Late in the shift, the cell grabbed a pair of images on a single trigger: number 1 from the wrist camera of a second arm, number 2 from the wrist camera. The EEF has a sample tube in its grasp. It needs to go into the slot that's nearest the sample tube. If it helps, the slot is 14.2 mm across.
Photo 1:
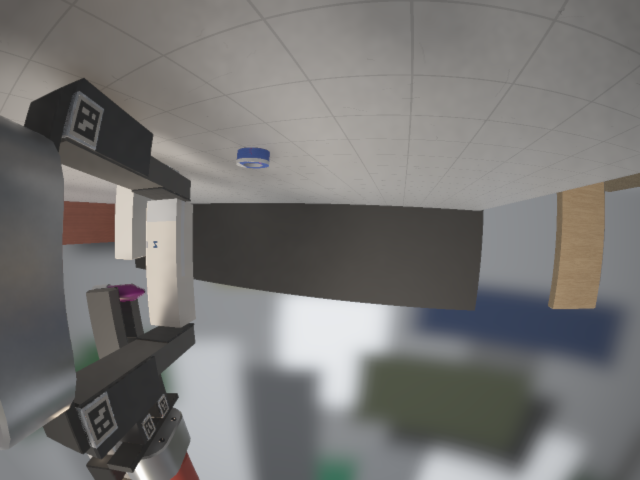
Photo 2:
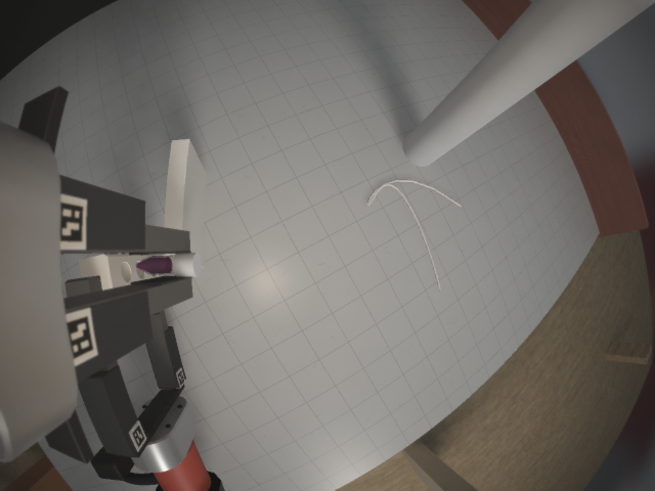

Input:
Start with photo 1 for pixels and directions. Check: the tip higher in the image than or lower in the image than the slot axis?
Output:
Lower
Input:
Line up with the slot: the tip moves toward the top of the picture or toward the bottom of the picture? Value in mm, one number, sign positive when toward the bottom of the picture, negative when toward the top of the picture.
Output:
-3
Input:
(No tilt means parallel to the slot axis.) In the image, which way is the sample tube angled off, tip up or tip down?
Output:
Tip up
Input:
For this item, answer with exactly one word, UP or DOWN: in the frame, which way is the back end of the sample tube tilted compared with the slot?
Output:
DOWN
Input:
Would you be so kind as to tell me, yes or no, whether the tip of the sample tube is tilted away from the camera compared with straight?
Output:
Yes
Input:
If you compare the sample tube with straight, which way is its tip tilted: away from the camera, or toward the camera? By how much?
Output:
Away from the camera, 8 degrees
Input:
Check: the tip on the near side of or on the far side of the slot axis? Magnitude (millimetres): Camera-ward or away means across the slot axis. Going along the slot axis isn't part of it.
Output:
3 mm to the far side
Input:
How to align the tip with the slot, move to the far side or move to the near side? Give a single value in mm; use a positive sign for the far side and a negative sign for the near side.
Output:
-3
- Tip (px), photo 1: (144, 291)
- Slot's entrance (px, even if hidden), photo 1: (155, 287)
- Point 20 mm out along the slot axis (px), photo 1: (134, 286)
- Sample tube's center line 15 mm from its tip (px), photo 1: (128, 292)
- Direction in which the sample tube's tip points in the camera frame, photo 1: [0.98, -0.11, 0.17]
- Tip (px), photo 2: (136, 265)
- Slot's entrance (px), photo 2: (126, 272)
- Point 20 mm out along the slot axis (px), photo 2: (149, 267)
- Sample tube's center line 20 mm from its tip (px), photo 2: (160, 265)
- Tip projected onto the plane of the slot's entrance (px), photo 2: (123, 268)
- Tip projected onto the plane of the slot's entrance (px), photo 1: (157, 292)
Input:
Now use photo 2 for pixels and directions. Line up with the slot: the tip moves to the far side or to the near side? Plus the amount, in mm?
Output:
3 mm to the far side
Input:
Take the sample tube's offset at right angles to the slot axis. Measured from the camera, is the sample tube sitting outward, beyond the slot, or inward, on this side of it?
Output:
Inward
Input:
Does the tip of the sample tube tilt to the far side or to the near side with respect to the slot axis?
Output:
Far side
